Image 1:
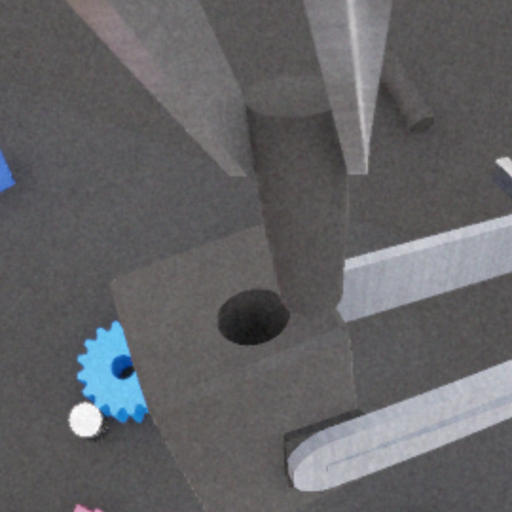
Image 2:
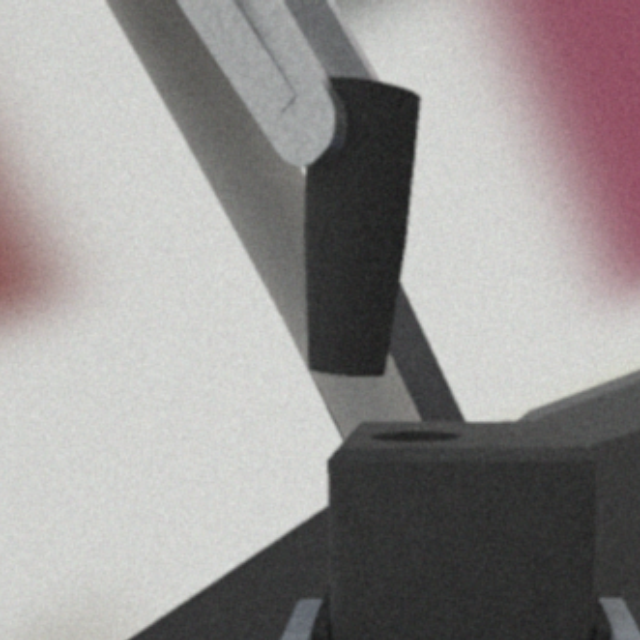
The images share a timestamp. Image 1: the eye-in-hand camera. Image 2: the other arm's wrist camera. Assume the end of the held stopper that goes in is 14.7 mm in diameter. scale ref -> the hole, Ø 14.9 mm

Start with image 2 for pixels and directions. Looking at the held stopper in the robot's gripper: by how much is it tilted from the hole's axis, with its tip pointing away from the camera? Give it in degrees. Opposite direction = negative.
5

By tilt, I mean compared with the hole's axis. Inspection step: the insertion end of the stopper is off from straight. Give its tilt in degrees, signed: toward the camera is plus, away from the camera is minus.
-5°

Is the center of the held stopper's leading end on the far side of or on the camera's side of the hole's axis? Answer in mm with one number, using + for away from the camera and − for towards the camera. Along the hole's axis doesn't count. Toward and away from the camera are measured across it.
-9.0

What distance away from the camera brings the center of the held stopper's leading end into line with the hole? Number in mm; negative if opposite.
9.0

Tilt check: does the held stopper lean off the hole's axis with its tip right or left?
left

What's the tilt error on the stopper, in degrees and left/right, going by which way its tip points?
5° left
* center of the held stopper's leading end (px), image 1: [311, 294]
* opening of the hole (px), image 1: [253, 316]
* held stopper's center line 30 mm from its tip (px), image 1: [300, 146]
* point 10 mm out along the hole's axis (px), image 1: [244, 281]
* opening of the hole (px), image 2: [415, 436]
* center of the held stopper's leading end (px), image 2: [347, 371]
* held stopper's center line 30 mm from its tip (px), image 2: [360, 158]
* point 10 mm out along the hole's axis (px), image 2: [415, 374]
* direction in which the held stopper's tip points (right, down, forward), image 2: [-0.10, 0.97, 0.22]
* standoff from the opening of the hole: 10.9 mm
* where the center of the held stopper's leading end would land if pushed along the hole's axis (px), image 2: [348, 444]
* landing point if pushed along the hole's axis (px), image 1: [316, 332]
